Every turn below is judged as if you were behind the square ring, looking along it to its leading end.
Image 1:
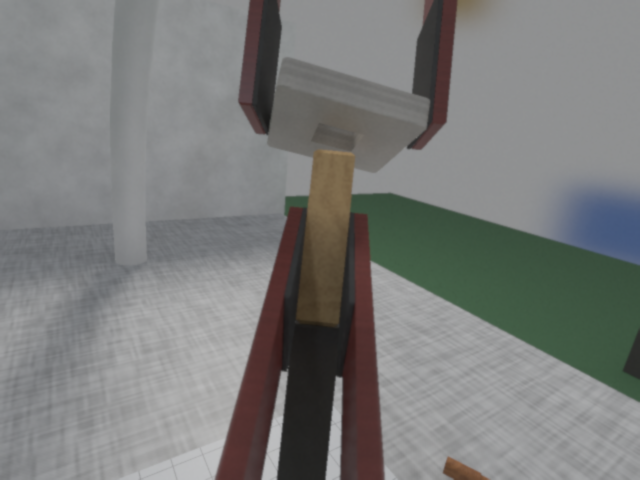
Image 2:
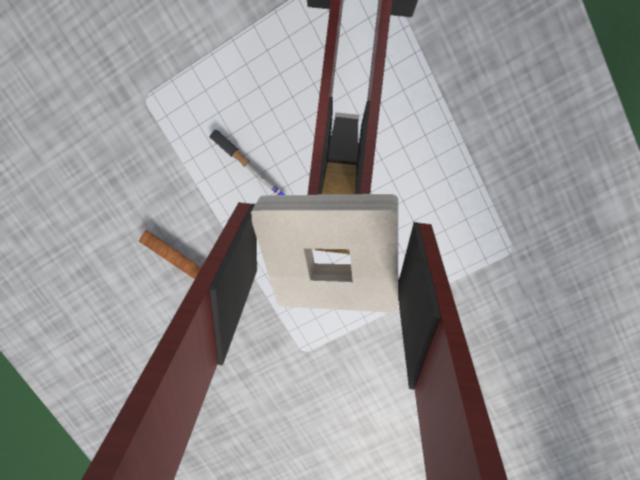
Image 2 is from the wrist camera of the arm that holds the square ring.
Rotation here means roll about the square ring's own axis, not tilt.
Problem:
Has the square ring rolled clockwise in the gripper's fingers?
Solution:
no

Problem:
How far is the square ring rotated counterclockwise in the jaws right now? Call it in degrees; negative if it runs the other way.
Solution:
11
